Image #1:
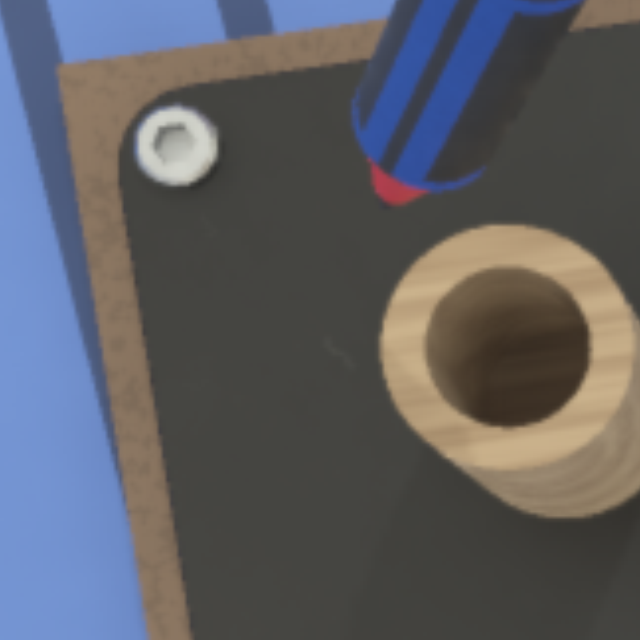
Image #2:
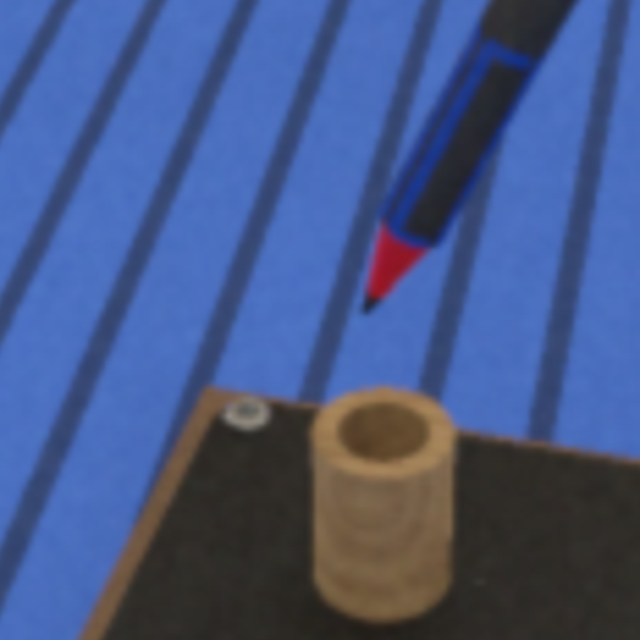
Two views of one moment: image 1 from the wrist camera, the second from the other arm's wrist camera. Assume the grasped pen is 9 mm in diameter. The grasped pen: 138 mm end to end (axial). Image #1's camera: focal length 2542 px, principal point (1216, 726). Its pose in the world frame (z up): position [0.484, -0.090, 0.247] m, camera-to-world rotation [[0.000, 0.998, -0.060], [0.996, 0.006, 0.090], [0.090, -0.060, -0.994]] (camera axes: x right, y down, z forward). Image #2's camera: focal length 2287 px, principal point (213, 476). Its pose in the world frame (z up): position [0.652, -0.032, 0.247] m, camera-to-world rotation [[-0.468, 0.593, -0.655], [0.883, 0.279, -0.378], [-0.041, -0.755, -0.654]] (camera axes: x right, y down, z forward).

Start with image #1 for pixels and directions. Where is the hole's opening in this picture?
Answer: (508, 347)
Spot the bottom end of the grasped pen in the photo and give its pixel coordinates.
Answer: (385, 203)
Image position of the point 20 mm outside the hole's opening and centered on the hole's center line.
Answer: (451, 283)
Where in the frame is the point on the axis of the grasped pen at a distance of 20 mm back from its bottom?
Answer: (438, 99)
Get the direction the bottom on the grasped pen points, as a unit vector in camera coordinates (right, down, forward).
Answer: [-0.45, 0.14, 0.88]
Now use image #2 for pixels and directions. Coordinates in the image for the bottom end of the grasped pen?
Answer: (363, 313)
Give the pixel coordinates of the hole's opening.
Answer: (383, 431)
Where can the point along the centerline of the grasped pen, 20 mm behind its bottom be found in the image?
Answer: (425, 199)
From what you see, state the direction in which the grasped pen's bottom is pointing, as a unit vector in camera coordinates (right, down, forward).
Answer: [-0.33, 0.65, 0.69]
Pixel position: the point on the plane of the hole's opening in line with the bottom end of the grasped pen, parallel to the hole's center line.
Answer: (363, 386)
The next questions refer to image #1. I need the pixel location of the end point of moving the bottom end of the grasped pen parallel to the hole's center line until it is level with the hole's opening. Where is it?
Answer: (423, 246)
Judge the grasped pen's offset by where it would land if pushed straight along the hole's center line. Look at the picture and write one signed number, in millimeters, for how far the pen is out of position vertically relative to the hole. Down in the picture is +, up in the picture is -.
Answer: -7.4 mm
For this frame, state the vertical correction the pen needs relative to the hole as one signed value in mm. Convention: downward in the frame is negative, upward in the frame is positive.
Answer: -7.4 mm
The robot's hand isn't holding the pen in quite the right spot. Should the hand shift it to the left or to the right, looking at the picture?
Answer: It should shift it to the right.
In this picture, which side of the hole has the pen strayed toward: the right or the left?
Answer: It has strayed toward the left.
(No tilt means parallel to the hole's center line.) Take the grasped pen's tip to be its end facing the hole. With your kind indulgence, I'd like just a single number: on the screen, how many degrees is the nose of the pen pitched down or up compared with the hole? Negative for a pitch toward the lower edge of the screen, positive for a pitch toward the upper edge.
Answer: -5°
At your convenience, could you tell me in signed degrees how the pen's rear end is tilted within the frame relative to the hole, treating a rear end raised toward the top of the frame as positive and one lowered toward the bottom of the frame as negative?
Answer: +5°
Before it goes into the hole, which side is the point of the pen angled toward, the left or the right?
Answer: It's angled toward the left.
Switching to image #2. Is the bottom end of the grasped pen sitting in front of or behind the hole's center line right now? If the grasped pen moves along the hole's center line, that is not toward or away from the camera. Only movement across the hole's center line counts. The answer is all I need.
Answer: behind
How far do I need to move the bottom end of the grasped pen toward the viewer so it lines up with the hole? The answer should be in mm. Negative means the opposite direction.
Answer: 9.3
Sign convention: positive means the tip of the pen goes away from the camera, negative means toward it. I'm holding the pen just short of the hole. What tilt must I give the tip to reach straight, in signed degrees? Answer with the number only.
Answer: -5
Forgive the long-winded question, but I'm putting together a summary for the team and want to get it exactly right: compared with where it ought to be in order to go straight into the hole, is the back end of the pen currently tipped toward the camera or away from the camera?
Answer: Toward
